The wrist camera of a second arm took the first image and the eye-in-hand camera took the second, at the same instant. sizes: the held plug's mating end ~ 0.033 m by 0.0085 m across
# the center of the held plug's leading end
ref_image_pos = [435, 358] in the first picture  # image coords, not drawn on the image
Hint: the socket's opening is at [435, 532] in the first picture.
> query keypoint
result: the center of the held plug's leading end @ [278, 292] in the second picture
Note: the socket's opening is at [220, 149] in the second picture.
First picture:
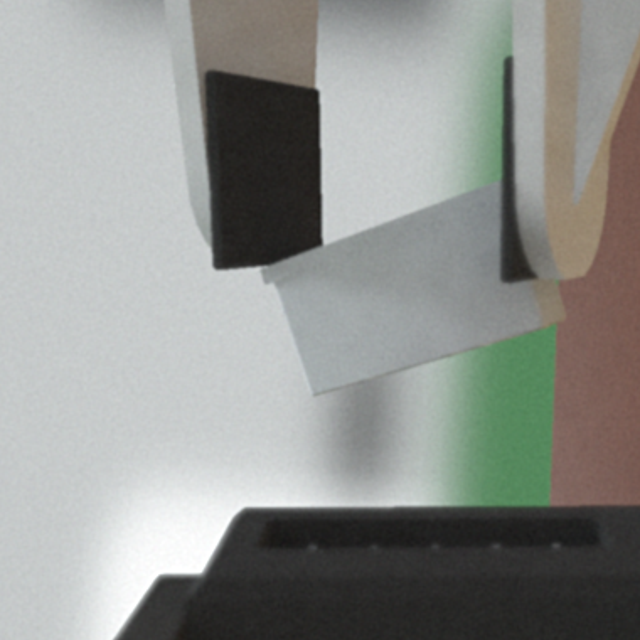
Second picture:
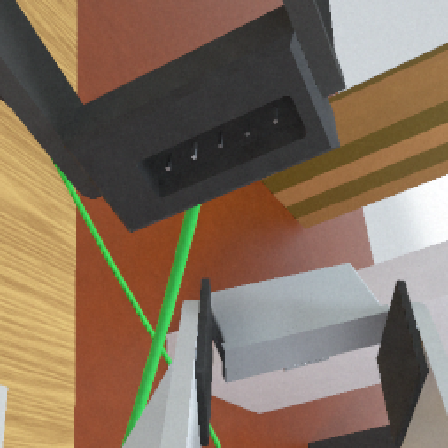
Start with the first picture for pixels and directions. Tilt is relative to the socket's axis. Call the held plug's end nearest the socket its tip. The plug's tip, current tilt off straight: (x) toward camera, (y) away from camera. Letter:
x
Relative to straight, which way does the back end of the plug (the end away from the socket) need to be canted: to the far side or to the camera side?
Camera side
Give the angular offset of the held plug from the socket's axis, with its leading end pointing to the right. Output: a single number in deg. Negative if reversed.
18
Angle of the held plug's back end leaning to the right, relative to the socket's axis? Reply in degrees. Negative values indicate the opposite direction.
-18
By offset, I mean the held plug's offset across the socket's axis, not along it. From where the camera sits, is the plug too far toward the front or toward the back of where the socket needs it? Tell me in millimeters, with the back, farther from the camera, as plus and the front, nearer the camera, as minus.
+28.7 mm
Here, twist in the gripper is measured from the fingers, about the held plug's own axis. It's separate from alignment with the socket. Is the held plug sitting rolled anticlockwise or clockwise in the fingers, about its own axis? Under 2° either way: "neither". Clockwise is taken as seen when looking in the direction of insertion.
neither
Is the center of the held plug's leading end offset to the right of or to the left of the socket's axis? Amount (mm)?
left, 0.1 mm
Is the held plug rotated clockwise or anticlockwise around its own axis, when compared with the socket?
clockwise
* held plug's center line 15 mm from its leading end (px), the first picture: [397, 240]
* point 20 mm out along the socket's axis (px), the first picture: [436, 329]
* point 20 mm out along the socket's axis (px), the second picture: [216, 210]
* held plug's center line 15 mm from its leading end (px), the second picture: [305, 339]
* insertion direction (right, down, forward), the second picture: [-0.01, -0.73, 0.68]
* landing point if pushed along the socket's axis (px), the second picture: [276, 253]
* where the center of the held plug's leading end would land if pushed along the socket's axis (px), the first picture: [435, 460]
